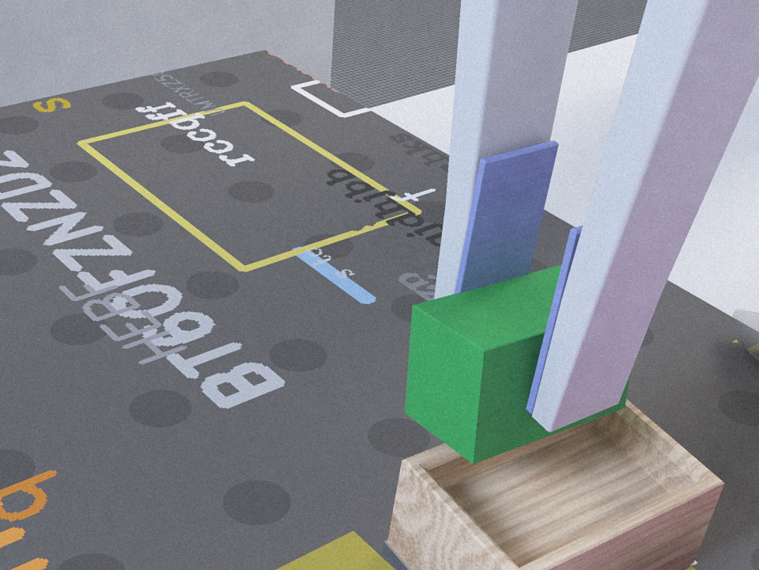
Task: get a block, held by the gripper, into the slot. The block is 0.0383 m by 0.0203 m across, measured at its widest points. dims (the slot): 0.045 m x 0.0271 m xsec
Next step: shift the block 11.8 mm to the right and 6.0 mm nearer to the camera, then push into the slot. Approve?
Not yet. Tilt the block's back end 6° to the right and 9° nearer to the camera, pivoting on its leading end. Then make that move, and guide it straight in.

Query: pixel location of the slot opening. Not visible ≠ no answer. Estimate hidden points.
(565,470)

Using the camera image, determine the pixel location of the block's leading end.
(516,411)

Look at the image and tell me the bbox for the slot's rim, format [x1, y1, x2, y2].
[428, 393, 698, 561]

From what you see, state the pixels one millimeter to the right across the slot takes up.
5.4

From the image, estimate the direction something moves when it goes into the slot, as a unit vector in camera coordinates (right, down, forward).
[-0.12, 0.81, 0.58]

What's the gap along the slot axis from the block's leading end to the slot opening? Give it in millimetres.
5.7 mm

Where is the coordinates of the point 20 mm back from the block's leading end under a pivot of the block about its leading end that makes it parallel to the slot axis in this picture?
(536,329)

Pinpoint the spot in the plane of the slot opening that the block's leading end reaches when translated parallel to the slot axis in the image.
(510,433)
